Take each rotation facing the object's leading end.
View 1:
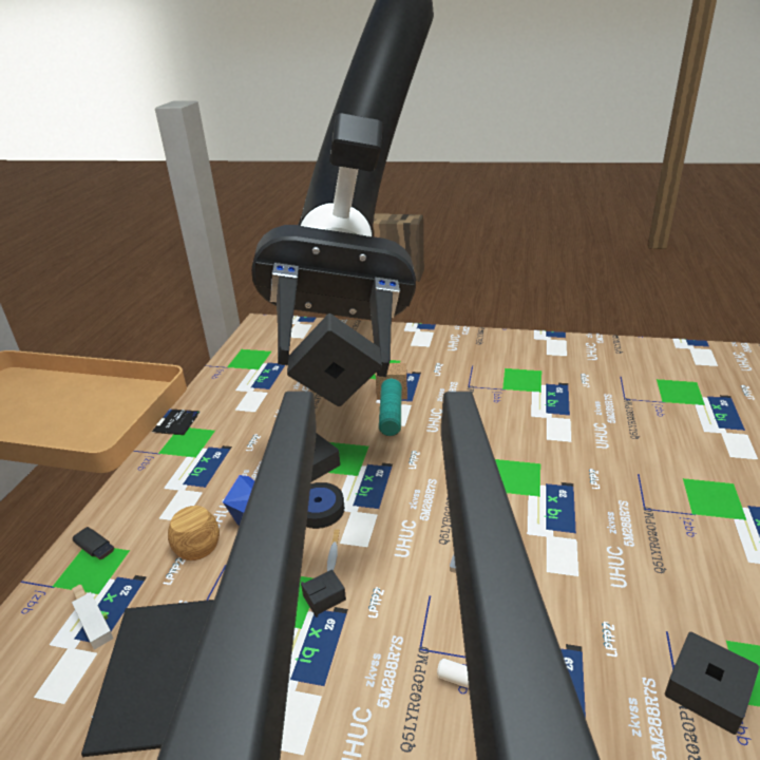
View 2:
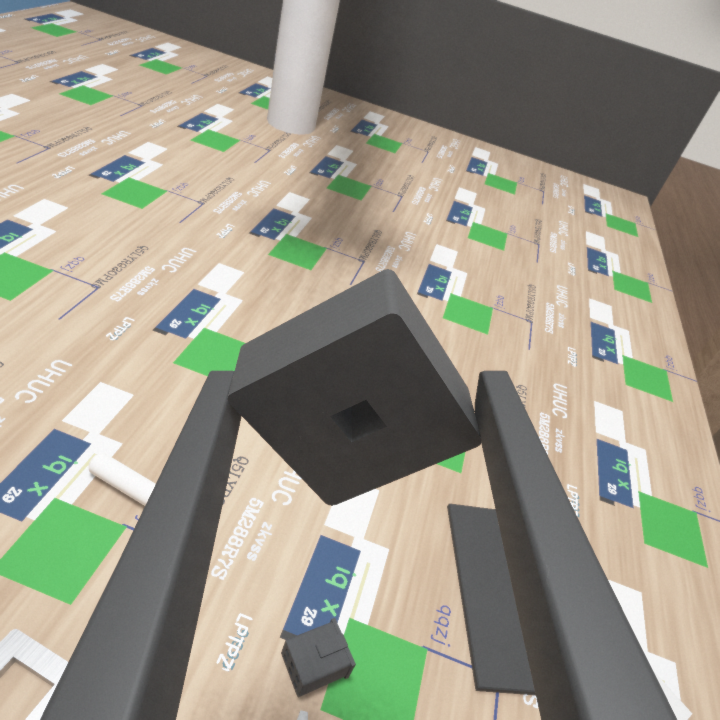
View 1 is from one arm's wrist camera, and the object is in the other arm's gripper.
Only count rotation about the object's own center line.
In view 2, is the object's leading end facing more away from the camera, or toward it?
away

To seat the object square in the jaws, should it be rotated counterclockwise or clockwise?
counterclockwise

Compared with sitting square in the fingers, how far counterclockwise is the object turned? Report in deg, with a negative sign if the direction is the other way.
-31
